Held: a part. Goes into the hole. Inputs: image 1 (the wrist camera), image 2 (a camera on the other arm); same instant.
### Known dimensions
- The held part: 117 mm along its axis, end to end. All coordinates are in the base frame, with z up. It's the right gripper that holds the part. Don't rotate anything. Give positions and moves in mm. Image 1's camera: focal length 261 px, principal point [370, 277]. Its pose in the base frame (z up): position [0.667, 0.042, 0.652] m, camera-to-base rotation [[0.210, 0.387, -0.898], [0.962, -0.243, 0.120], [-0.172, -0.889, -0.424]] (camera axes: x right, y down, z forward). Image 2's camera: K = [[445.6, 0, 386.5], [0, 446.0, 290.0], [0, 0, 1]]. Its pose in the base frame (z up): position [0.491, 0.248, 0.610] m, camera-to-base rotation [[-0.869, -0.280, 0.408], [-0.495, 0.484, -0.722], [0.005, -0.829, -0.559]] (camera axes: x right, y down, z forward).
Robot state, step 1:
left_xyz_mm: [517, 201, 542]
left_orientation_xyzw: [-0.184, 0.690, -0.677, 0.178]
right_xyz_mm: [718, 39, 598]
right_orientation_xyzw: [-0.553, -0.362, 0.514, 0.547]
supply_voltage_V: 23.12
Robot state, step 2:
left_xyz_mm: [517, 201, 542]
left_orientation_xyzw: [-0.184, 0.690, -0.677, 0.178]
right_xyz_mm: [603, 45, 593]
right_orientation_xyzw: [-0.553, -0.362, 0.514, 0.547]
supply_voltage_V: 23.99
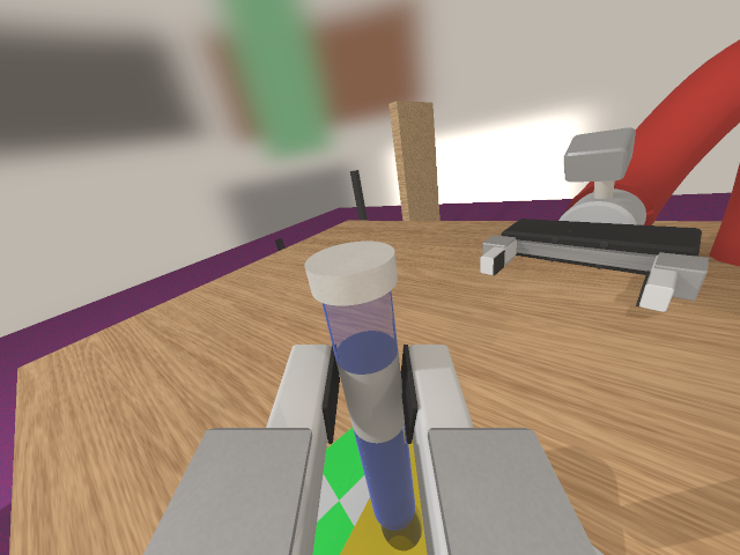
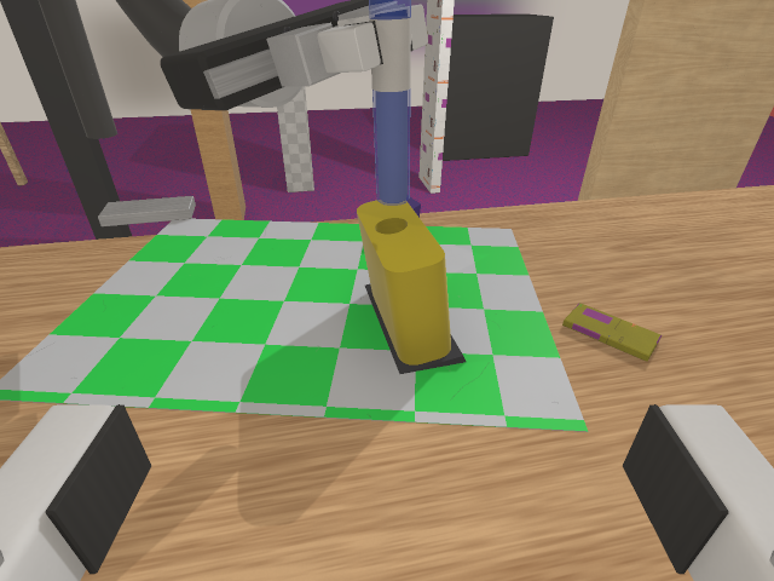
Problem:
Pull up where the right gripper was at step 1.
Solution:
[718, 39, 598]
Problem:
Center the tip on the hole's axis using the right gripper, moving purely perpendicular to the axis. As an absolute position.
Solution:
[605, 48, 593]
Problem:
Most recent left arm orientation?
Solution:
[-0.184, 0.690, -0.677, 0.178]
